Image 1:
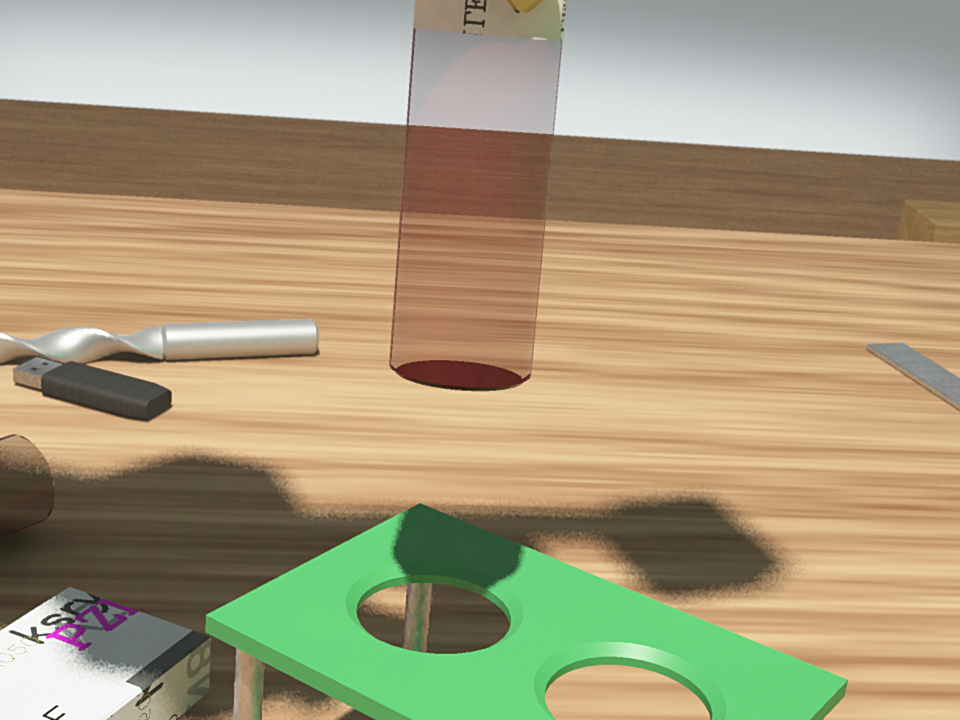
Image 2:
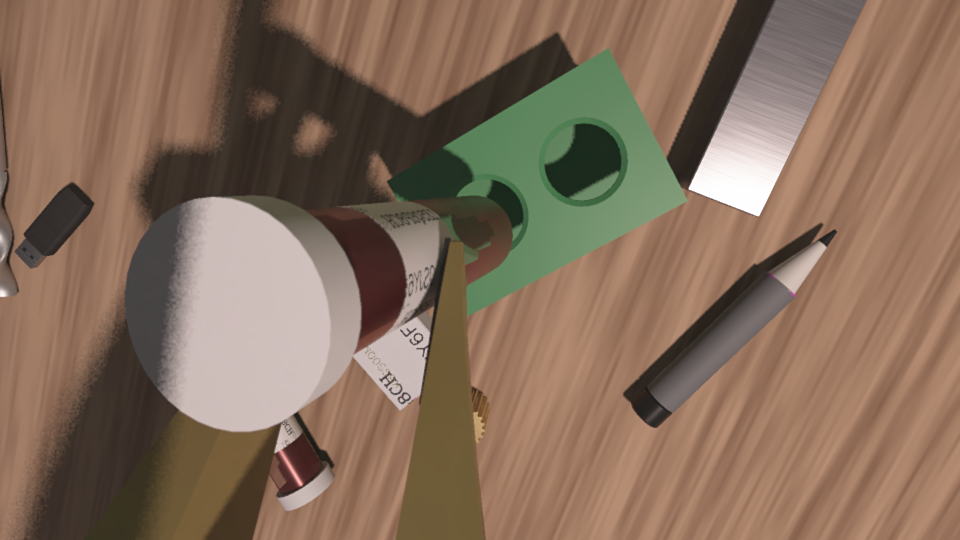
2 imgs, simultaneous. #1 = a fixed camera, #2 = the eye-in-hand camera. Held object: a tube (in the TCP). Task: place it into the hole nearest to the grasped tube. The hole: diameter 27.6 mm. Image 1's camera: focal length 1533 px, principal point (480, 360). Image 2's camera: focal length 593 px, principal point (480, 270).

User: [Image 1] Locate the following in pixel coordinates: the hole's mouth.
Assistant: (434, 605)
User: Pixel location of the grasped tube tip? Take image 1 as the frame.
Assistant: (459, 375)
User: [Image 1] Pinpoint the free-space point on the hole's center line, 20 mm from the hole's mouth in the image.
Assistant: (443, 504)
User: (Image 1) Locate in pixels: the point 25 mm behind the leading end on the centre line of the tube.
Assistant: (471, 225)
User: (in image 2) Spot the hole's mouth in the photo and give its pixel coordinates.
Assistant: (486, 216)
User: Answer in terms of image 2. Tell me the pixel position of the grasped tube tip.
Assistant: (474, 235)
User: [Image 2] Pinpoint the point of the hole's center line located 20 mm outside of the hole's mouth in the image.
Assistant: (479, 223)
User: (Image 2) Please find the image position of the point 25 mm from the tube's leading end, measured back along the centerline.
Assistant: (448, 243)
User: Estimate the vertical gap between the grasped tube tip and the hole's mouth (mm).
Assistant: 44.9
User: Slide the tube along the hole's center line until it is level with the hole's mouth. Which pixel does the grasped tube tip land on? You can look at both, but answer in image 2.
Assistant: (491, 217)
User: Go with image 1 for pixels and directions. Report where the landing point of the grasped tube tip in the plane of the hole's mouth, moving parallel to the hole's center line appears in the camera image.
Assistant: (437, 610)
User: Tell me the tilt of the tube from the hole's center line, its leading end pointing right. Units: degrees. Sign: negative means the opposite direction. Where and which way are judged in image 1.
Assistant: +0.5
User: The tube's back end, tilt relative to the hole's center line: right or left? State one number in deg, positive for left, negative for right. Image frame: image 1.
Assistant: +0.5
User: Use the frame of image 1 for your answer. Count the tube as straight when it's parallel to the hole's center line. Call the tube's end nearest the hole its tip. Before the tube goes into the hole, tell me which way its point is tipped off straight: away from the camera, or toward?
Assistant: Toward
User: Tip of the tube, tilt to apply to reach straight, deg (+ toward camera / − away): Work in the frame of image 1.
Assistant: -8.4°
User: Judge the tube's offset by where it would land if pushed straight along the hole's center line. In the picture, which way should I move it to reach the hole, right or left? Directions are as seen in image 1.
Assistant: left
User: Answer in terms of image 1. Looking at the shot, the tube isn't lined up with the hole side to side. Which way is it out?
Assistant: Right
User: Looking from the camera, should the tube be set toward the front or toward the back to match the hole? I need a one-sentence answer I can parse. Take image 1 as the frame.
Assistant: It should be set toward the back.
